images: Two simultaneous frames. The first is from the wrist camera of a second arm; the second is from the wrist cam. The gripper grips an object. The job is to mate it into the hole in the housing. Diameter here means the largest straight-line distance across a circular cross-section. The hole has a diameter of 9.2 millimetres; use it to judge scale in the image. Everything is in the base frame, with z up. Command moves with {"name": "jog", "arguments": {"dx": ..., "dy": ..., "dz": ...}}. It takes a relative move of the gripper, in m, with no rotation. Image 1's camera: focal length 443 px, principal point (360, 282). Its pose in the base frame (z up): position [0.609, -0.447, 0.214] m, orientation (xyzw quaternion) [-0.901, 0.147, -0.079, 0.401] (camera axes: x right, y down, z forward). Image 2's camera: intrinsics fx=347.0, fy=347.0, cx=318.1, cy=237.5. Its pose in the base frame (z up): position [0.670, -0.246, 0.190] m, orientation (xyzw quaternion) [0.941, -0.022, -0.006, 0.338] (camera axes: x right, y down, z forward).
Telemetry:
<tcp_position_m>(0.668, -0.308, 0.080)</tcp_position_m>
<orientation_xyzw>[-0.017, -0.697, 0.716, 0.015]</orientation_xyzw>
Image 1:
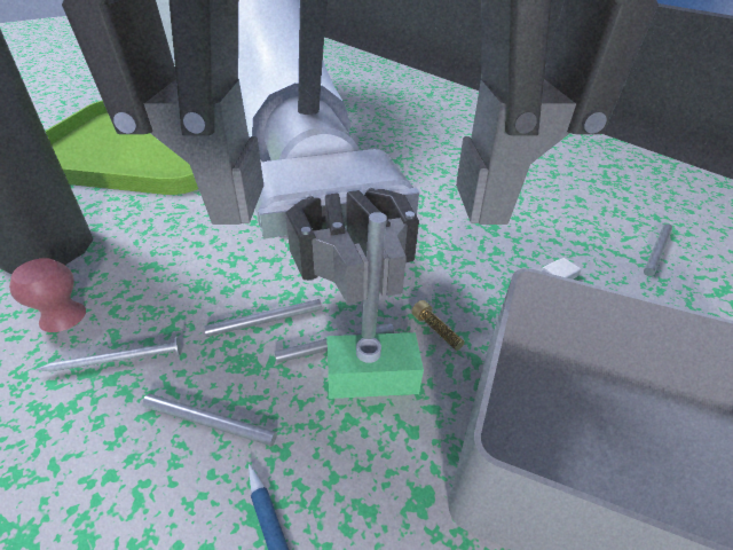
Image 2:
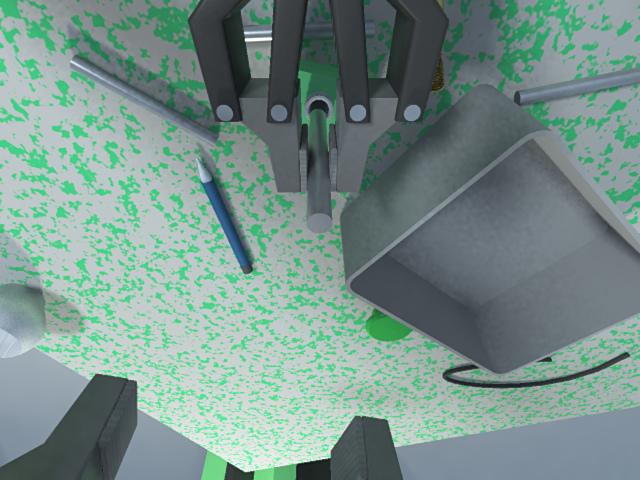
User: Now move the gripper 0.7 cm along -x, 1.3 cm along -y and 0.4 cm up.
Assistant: {"name": "jog", "arguments": {"dx": -0.007, "dy": -0.013, "dz": 0.004}}
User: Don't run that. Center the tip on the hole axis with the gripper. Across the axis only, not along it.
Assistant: {"name": "jog", "arguments": {"dx": 0.001, "dy": 0.000, "dz": 0.000}}
